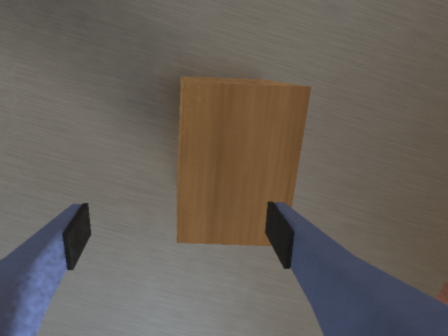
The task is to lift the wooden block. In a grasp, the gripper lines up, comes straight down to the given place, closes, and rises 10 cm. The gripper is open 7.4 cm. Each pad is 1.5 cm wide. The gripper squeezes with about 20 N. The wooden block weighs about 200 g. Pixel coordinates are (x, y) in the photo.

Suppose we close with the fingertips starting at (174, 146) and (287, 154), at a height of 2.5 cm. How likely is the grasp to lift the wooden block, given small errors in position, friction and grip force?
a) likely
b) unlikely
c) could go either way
a
